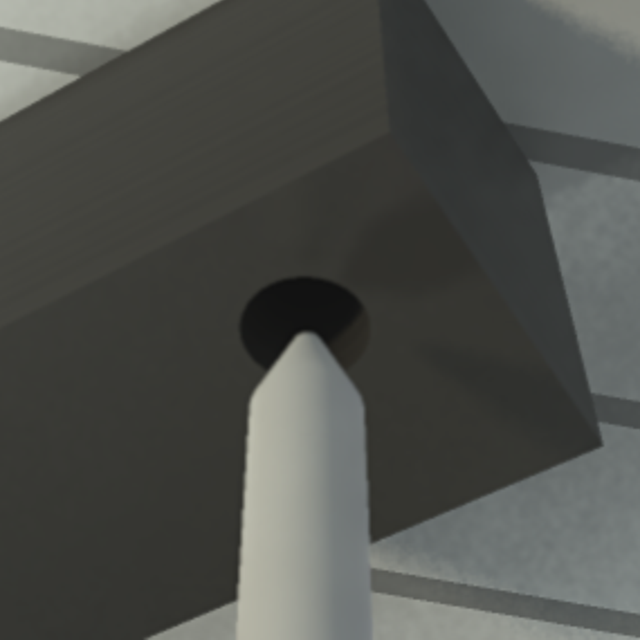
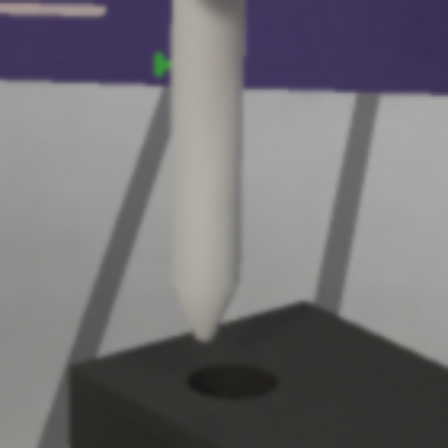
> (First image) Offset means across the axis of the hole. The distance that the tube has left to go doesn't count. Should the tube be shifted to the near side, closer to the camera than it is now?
No
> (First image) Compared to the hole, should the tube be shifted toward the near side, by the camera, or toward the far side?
Toward the far side, 3.7 mm.
